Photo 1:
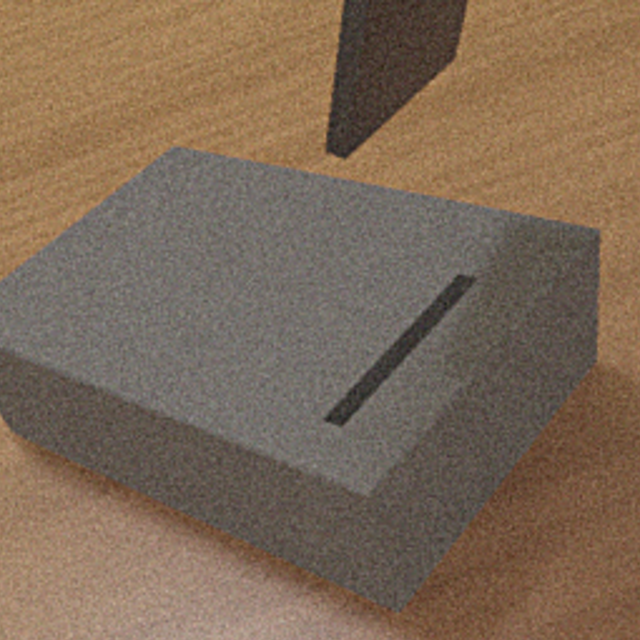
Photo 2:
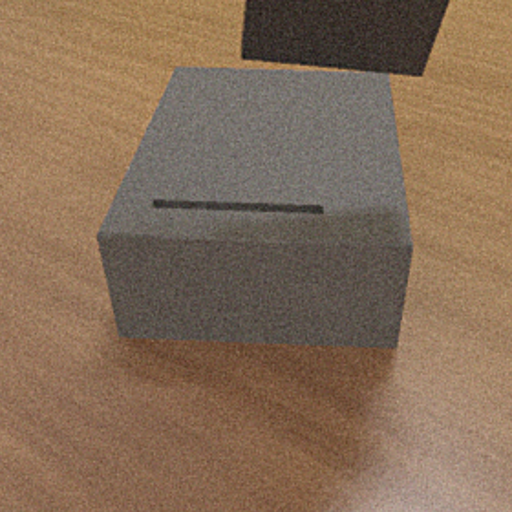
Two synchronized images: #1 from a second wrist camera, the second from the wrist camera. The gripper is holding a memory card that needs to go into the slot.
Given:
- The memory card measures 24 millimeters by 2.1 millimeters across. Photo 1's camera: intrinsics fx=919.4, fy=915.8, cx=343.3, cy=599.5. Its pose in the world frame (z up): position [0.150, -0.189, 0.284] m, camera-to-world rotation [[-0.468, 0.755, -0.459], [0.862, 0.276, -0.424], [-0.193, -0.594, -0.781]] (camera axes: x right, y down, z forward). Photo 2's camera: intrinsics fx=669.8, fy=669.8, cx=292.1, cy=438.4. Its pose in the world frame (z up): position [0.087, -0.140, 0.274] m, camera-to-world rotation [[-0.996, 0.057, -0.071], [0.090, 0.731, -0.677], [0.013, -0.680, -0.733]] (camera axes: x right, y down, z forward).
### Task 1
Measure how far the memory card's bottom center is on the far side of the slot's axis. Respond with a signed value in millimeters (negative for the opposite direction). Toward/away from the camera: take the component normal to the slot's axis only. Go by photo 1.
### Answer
14
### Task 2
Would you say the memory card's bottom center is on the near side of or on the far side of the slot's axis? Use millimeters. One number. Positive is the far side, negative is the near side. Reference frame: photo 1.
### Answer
14
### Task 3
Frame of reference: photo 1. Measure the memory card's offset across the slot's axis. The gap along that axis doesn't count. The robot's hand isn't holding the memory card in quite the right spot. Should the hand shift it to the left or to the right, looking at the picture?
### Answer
It should shift it to the left.
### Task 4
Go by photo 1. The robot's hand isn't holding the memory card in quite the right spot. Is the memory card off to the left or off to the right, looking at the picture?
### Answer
It's off to the right.
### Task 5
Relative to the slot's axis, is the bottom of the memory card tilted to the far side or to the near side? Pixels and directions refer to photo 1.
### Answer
Far side
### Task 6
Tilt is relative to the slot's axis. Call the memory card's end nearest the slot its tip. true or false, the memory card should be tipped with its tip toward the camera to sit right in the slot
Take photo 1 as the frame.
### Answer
true
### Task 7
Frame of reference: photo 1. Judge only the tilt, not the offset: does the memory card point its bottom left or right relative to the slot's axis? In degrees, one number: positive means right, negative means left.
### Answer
-19
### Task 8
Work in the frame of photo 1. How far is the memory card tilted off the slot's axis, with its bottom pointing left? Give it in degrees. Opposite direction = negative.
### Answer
19
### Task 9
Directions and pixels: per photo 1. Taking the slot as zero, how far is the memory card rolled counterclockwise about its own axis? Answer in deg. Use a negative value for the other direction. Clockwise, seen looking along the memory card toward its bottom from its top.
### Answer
9
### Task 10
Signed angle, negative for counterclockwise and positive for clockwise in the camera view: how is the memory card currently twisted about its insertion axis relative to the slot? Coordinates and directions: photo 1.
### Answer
-9°
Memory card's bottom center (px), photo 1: (394, 103)
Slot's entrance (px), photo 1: (404, 345)
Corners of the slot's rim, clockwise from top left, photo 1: (459, 273), (479, 278), (342, 427), (321, 420)
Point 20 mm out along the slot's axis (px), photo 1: (369, 147)
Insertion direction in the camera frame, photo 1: [0.19, 0.59, 0.78]
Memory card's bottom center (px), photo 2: (332, 64)
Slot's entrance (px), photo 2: (237, 206)
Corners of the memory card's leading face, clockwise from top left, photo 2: (240, 49), (419, 67), (421, 78), (240, 60)
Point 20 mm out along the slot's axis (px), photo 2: (229, 50)
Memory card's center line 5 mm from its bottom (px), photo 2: (341, 26)
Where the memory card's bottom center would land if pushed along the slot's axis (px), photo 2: (326, 187)
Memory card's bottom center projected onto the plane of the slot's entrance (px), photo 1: (417, 261)
